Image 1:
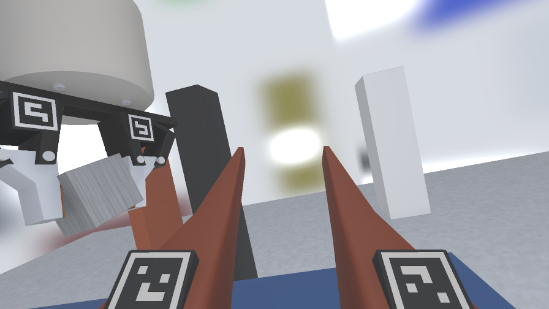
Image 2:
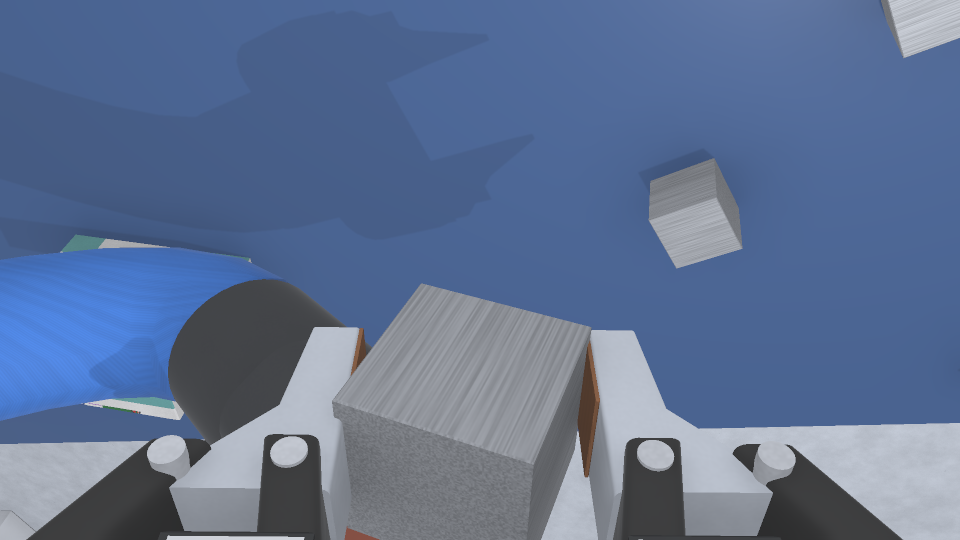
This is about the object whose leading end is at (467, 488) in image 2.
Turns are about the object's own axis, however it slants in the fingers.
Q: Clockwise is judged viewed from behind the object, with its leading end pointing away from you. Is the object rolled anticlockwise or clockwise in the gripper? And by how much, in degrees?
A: clockwise, 21°
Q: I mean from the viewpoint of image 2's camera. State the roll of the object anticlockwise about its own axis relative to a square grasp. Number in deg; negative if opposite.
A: -21
